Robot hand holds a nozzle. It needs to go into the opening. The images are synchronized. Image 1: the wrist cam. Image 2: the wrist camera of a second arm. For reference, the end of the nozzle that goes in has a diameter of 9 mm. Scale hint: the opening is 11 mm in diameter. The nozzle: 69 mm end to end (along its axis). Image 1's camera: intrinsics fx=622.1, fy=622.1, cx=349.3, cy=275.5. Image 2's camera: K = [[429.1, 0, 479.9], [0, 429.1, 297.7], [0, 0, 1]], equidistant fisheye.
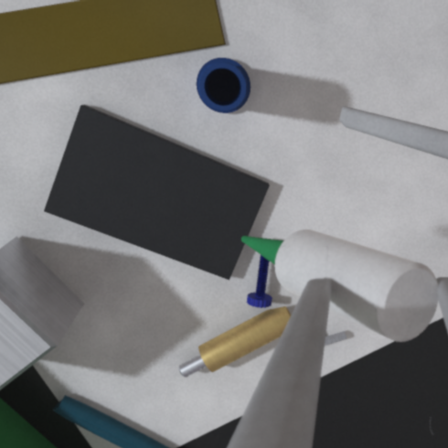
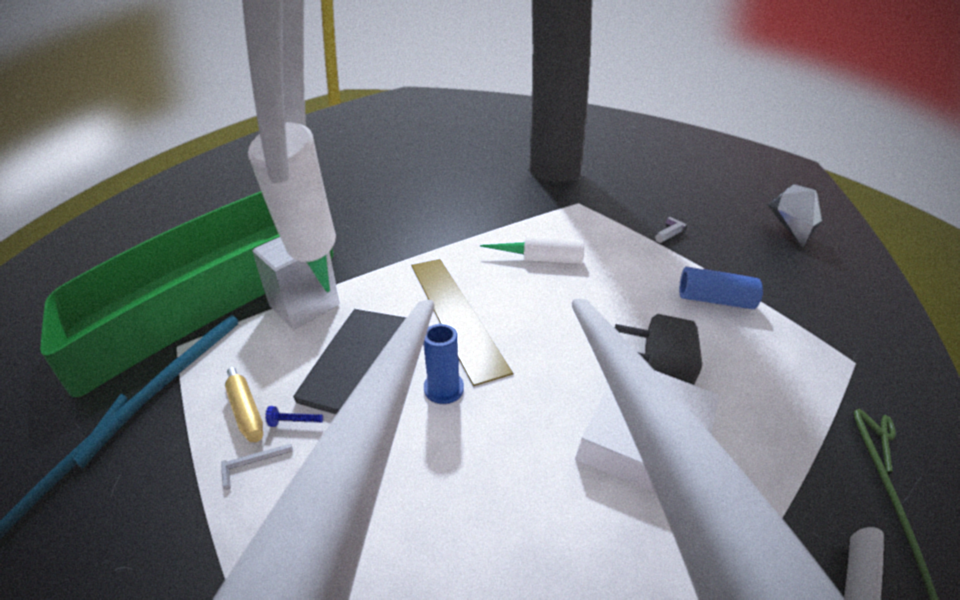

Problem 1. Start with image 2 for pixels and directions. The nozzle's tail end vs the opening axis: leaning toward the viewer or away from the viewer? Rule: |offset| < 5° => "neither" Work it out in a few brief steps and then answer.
If it were straight, the nozzle would be seen about 57° from end-on
It's seen about 32° from end-on
Its tail end leans 57 - 32 = 25° toward the viewer, so its tip points away from the viewer
Answer: Toward

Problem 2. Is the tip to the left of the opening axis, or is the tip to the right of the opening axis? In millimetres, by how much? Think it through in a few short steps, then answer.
Tip at (327, 290), opening at (440, 334)
Gap along the axis ≈ 30.1 mm
Pushed straight in, it lands at (343, 352)
Its miss has a component of 98.8 px to the left
Scale that way ≈ 2.47 px/mm
Offset = 98.8 / 2.47 = 40.0 mm
Answer: Left, 40.0 mm

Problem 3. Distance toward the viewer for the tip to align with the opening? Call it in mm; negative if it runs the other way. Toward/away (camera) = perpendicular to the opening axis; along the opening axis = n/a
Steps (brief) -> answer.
Tip at (327, 290), opening at (440, 334)
Gap along the axis ≈ 30.1 mm
Pushed straight in, it lands at (343, 352)
Its miss has a component of 2.4 px toward the viewer
Scale that way ≈ 1.64 px/mm
Offset = 2.4 / 1.64 = 1.5 mm
Answer: -1.5

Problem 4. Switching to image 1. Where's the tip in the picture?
(244, 238)

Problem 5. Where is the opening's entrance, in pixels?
(222, 87)

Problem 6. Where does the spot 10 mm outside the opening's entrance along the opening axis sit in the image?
(222, 87)

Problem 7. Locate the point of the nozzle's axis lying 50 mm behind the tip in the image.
(351, 280)

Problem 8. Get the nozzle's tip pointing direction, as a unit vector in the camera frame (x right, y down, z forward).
[-0.59, -0.22, 0.77]

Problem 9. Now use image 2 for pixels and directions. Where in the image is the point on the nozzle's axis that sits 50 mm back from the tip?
(295, 196)

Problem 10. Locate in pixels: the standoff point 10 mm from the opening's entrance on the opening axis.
(438, 315)

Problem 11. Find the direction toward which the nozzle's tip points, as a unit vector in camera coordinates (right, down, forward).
[-0.12, 0.47, 0.87]

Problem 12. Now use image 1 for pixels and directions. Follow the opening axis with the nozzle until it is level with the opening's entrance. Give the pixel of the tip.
(241, 216)

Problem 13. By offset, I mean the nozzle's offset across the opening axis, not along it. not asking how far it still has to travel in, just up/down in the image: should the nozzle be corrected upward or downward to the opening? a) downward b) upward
b

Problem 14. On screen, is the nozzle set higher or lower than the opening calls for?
lower

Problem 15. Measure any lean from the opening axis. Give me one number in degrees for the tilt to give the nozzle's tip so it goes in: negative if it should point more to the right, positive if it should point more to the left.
-26°

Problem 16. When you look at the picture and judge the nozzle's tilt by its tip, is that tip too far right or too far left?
The tip is too far left.
